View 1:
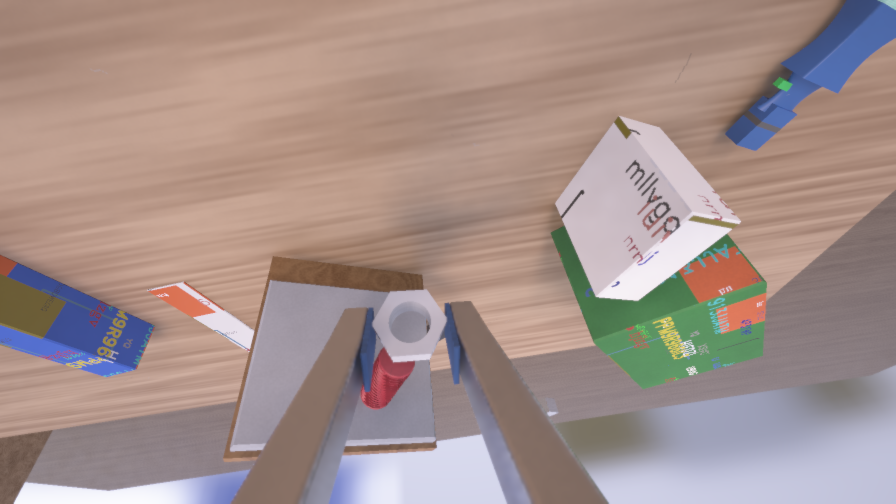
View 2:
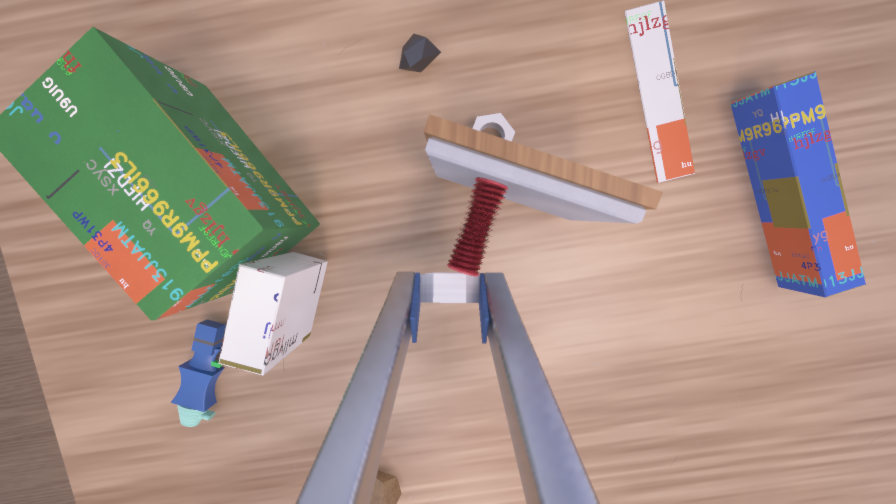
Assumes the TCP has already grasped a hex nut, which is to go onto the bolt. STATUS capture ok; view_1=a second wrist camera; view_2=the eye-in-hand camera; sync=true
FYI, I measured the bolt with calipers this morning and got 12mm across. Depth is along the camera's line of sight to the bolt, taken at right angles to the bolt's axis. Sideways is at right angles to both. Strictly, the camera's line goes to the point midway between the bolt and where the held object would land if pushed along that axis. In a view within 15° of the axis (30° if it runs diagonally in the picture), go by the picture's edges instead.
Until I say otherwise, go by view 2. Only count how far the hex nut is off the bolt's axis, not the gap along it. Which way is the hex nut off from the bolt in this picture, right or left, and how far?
Left, 3.8 mm
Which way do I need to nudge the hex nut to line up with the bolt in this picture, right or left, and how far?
Right, 3.8 mm
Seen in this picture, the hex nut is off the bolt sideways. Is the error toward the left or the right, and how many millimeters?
Toward the left, 3.8 mm
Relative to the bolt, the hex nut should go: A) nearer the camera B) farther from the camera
A
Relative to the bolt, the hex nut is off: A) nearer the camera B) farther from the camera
B
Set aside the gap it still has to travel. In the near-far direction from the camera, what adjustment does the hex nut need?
Move it nearer the camera.
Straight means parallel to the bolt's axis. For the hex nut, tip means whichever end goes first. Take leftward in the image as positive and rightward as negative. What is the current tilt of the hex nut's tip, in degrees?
18°
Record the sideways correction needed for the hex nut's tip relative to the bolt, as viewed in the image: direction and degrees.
Right, 18°
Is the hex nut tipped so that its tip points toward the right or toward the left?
Its tip points toward the left.
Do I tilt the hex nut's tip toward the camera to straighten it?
Yes.
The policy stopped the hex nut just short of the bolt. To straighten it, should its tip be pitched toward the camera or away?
Its tip should be pitched toward the camera.
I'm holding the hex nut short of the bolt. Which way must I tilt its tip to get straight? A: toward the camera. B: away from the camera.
A
